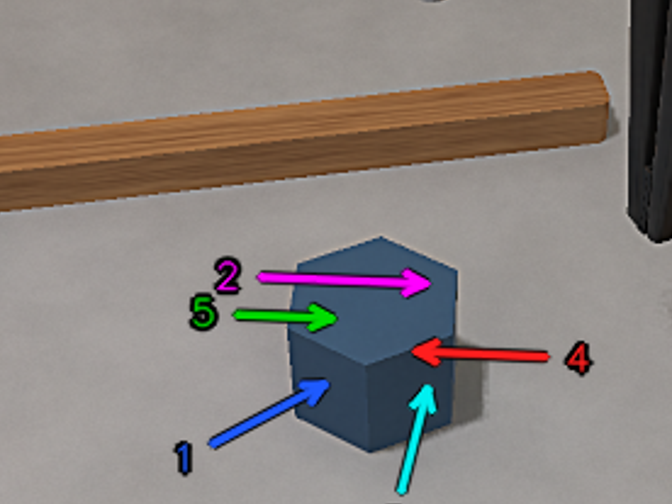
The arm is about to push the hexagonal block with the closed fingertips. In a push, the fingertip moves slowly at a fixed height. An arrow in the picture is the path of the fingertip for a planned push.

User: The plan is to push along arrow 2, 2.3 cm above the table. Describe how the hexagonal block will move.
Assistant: It slides, and turns clockwise by about 25° (seen from above).
